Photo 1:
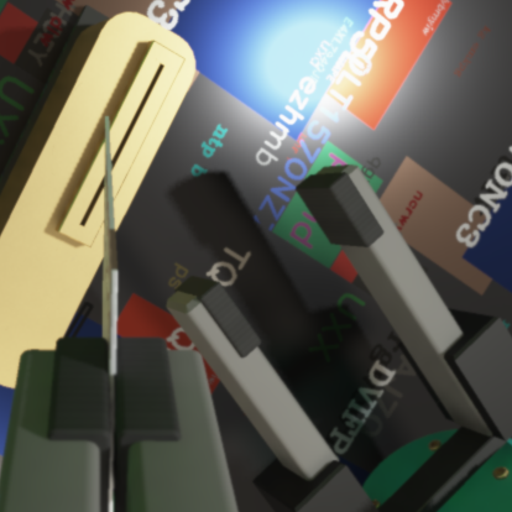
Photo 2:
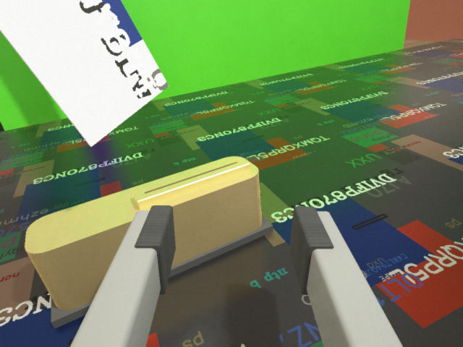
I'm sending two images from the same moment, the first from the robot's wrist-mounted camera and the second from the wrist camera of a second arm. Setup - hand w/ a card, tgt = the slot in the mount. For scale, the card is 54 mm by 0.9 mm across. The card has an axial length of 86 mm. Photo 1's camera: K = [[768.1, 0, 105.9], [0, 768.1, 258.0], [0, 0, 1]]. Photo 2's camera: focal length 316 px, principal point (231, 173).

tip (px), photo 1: (105, 220)
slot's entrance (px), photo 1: (121, 145)
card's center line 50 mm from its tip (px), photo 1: (108, 315)
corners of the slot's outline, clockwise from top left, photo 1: (159, 64), (164, 67), (85, 225), (80, 222)
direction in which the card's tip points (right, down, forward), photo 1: [-0.01, -0.42, 0.91]
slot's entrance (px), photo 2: (193, 176)
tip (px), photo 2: (133, 113)
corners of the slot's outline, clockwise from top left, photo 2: (145, 191), (235, 161), (237, 163), (146, 193)
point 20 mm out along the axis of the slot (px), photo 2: (187, 143)
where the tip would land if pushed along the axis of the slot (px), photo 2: (152, 184)
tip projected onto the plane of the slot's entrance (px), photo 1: (73, 200)
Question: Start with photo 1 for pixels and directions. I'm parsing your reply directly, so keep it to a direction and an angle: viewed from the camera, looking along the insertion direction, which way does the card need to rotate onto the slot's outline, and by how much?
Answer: clockwise 29°
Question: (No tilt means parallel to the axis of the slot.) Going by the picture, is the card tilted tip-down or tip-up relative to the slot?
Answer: tip-up
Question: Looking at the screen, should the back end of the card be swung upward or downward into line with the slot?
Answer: upward
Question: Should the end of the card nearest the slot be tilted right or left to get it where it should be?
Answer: left
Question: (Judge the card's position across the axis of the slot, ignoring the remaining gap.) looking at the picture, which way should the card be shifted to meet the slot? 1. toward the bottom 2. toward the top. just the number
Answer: 2
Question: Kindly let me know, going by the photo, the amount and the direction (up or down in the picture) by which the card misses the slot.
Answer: Down, 16.5 mm
